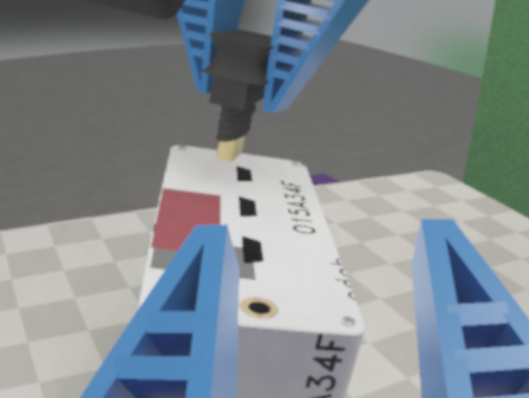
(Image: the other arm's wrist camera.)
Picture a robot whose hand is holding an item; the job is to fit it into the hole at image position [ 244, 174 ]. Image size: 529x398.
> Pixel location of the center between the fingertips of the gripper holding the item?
(241, 99)
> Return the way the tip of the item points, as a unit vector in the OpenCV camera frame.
[-0.21, 0.90, 0.37]
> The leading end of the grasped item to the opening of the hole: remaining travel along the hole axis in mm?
11 mm
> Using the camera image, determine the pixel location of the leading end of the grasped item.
(230, 155)
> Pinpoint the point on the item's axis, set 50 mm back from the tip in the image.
(250, 38)
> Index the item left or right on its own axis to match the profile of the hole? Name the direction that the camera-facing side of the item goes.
Right
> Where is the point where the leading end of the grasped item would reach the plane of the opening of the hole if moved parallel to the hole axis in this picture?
(226, 180)
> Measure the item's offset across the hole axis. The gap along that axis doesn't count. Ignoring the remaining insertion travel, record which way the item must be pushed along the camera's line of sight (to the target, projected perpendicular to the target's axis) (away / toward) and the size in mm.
Away, 11 mm
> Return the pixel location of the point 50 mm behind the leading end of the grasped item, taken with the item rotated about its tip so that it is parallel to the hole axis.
(250, 38)
